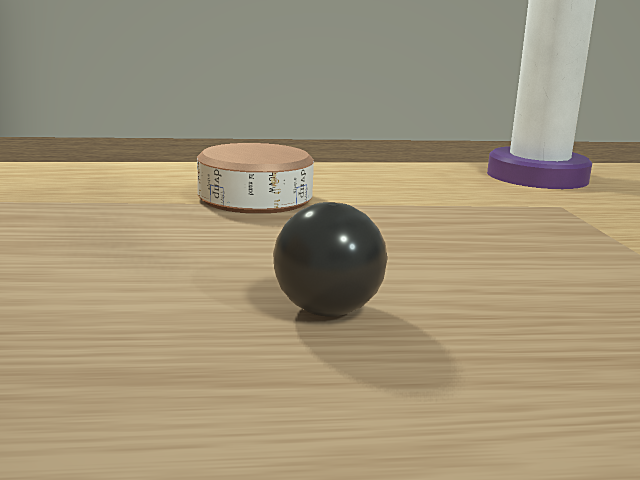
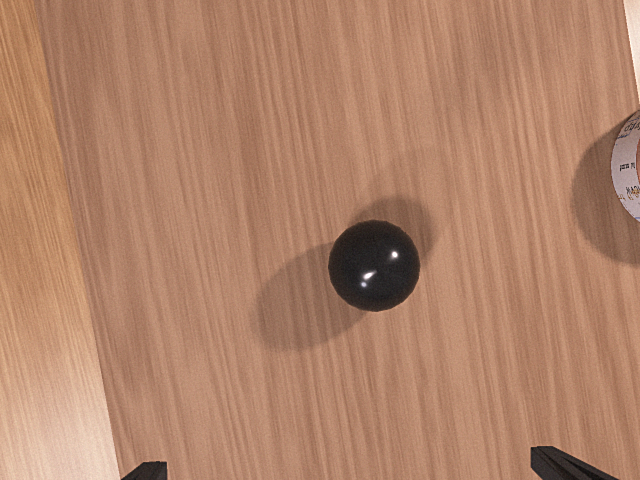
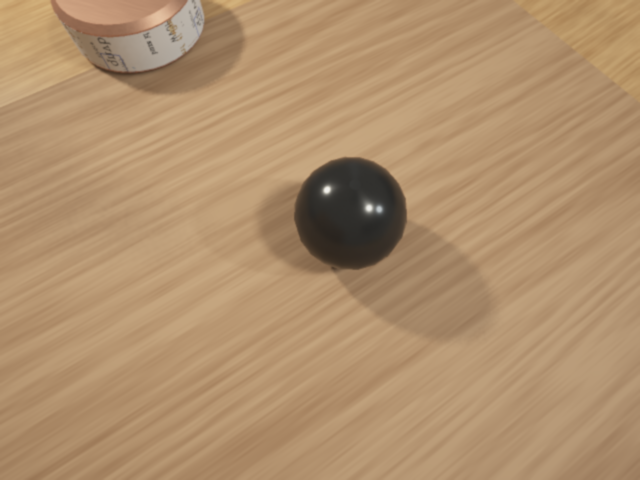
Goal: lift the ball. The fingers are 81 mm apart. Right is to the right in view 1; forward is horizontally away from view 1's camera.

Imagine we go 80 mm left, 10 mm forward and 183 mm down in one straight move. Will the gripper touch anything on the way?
No.
